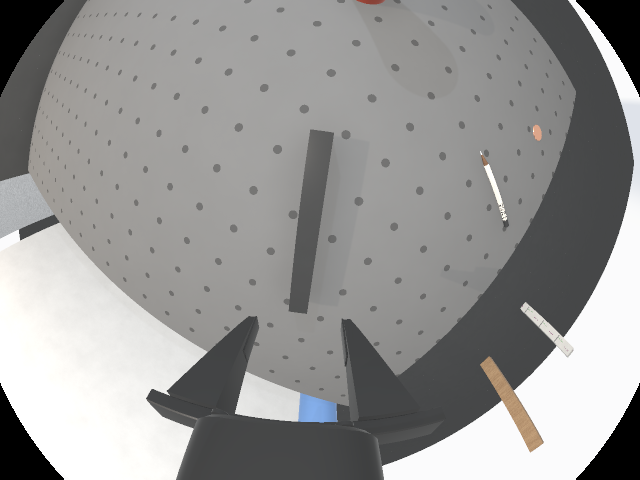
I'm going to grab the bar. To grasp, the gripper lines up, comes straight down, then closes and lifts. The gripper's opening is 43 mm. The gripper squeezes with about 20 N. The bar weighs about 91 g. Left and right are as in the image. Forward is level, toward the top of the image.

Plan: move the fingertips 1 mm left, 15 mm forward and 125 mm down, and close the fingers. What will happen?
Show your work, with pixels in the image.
Open fingertips: (286, 227) and (329, 227)
Their height above the table: 3 mm
Way in: clear.
The fingers overlap it by 25 mm from their tips.
Width at the pads: 20 mm
Once gripped, the pads press on it about 5° from head-on.
Weight: about 91 g
Center of mass: (308, 228), 2 mm horizontally from the middle of where it's gripped
The pads can hold that.
Answer: It's held firmly, and lifts cleanly.

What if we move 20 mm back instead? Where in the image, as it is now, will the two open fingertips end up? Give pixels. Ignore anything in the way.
(263, 347) and (339, 350)

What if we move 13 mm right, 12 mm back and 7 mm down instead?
(287, 330) and (362, 330)

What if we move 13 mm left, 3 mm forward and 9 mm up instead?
(228, 327) and (315, 333)

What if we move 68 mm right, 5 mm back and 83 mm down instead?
(362, 262) and (407, 262)

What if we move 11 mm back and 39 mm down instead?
(273, 297) and (335, 298)

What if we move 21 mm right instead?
(297, 323) and (380, 322)

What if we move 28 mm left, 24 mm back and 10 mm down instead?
(226, 336) and (291, 342)

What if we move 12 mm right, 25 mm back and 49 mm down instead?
(293, 305) and (349, 305)
